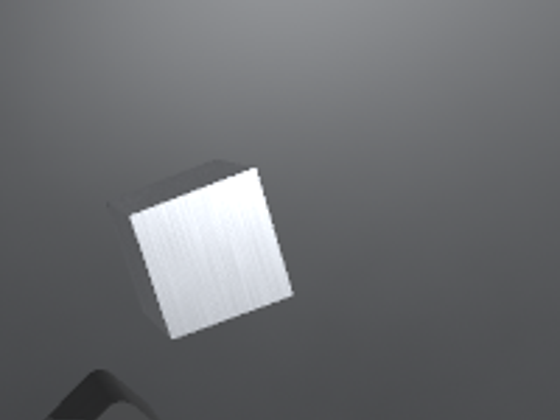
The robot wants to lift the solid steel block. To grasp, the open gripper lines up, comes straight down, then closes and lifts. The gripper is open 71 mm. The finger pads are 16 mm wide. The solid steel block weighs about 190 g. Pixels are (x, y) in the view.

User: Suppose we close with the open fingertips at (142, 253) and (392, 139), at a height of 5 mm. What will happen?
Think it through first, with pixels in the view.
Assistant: Way in: a finger hits the solid steel block at (174, 296).
Answer: A finger hits the solid steel block on the way in.
